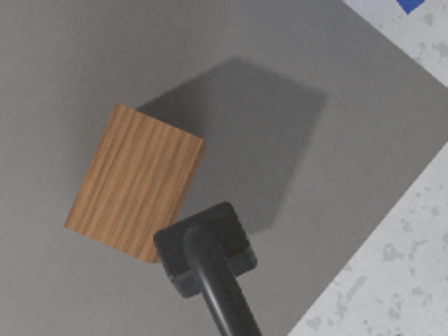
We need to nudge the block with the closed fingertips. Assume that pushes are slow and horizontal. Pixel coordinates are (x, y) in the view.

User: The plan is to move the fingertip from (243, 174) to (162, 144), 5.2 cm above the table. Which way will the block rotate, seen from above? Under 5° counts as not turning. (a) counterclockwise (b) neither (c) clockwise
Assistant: a
